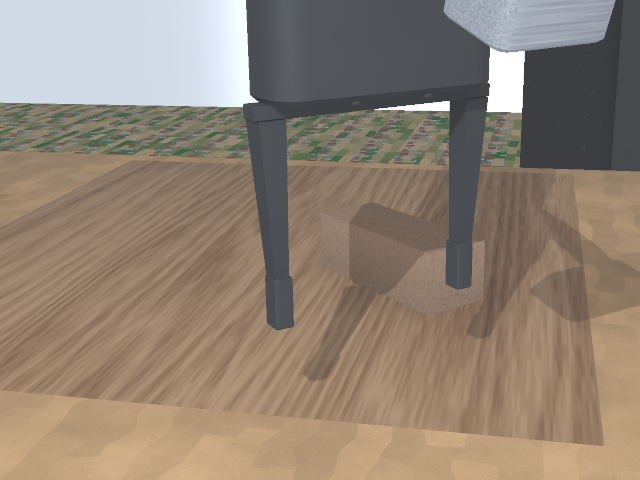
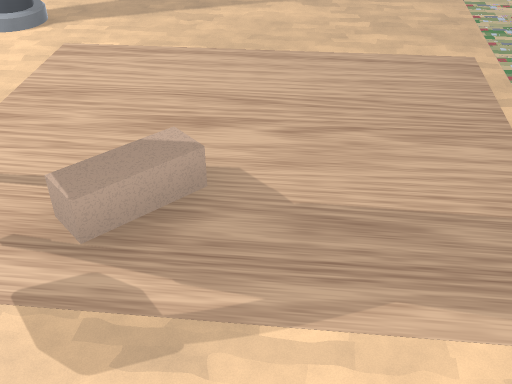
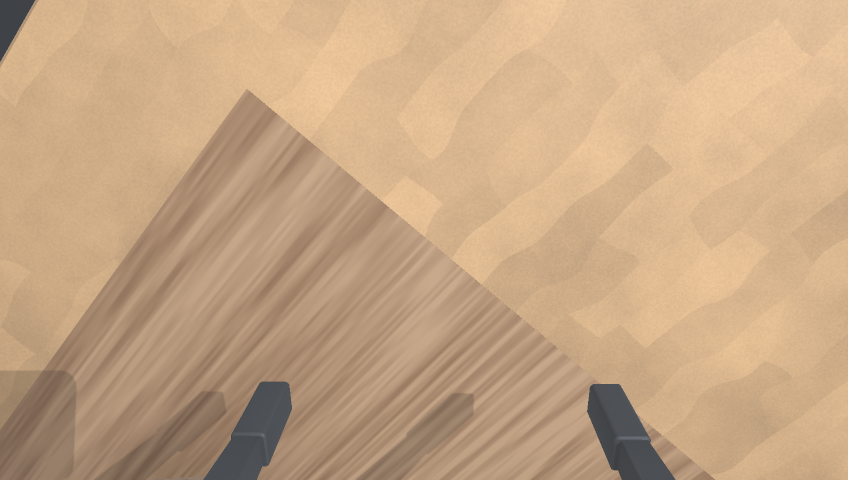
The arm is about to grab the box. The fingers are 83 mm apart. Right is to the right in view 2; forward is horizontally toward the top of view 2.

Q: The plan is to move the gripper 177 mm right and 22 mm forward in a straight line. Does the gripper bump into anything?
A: No.
